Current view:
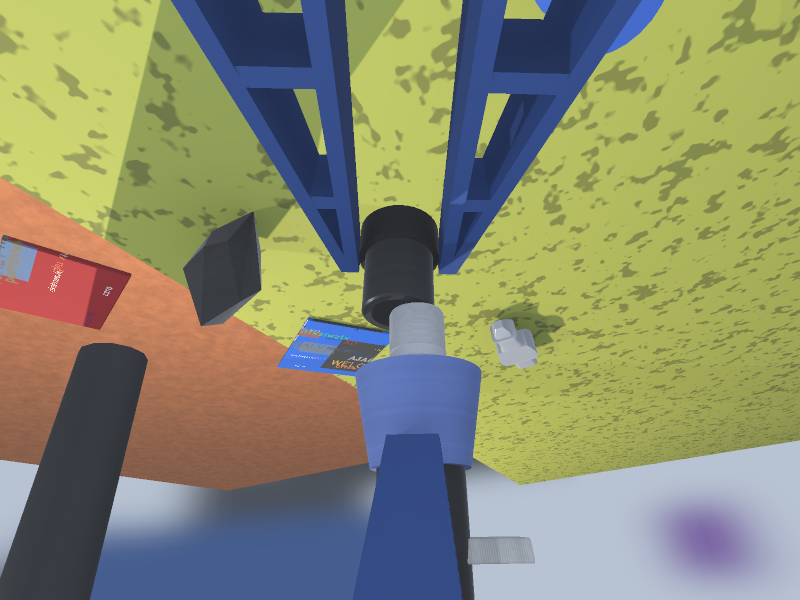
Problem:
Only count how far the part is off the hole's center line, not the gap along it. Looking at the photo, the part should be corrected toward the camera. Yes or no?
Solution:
No
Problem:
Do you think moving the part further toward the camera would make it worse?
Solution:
Yes
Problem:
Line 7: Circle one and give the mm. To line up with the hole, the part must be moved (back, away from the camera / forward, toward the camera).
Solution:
Back, away from the camera, 1.0 mm
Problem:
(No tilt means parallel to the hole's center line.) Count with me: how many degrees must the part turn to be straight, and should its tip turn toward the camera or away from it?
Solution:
4 degrees, away from the camera.
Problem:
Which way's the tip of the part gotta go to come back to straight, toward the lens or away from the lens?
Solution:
Away
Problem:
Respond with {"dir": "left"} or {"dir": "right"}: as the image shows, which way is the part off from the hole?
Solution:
{"dir": "right"}
